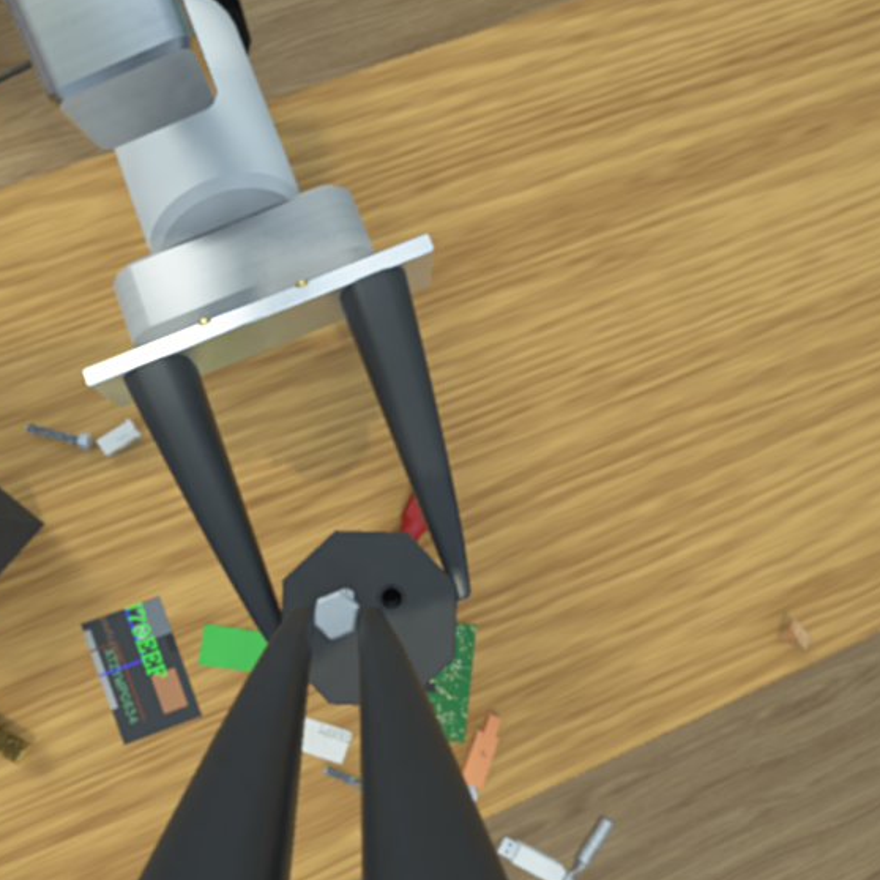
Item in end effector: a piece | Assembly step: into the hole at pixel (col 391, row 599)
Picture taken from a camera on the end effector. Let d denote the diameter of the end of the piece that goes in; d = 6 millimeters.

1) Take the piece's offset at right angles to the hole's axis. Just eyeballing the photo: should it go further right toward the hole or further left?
It should go further right.
